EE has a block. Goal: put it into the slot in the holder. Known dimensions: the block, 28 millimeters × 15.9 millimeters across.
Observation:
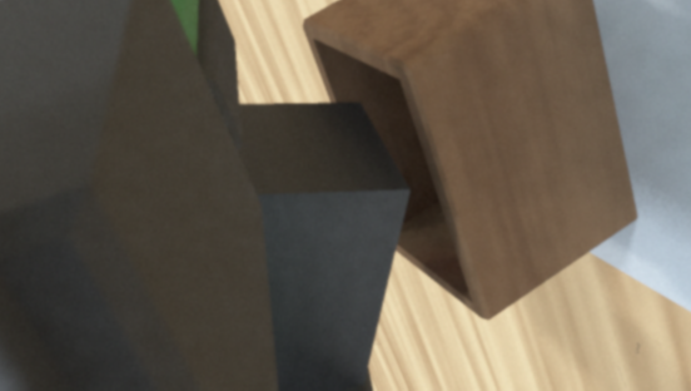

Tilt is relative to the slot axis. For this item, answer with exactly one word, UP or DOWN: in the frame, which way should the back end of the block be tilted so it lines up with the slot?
DOWN
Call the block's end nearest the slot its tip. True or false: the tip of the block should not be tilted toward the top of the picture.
False
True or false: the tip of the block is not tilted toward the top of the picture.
True
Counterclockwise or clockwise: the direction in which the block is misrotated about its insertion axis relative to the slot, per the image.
clockwise
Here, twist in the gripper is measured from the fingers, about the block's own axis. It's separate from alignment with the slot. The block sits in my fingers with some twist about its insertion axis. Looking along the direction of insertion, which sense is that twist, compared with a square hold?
Clockwise
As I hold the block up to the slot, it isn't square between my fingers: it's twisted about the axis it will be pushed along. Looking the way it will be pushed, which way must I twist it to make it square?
Counterclockwise
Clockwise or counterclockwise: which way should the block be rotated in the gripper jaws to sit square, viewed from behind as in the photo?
Counterclockwise
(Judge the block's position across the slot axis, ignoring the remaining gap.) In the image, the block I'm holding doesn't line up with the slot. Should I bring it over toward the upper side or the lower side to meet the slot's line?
upper
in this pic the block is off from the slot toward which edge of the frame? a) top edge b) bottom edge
b
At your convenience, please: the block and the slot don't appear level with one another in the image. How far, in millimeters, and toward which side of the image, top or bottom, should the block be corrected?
Toward the top, 6 mm
